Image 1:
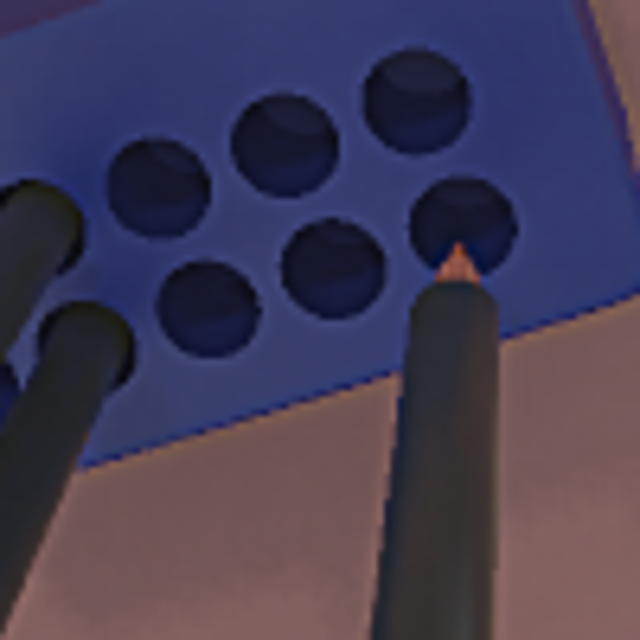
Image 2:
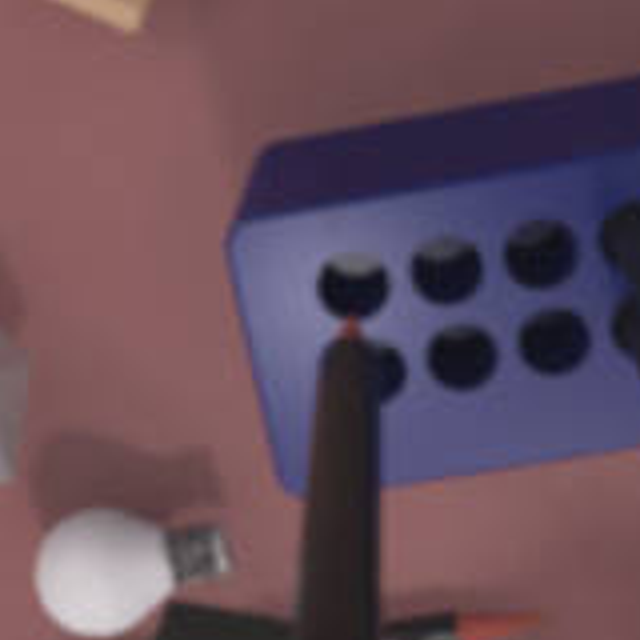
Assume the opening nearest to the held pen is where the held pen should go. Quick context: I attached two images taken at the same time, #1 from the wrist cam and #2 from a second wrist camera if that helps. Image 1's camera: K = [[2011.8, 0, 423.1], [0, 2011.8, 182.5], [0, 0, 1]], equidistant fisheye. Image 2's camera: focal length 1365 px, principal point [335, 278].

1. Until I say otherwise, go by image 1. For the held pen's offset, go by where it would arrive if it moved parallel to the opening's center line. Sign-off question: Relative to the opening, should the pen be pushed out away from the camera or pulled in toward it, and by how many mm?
Out away from the camera, 1.2 mm
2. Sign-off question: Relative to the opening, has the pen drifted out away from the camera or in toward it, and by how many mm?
In toward the camera, 1.2 mm
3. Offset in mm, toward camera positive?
1.2 mm
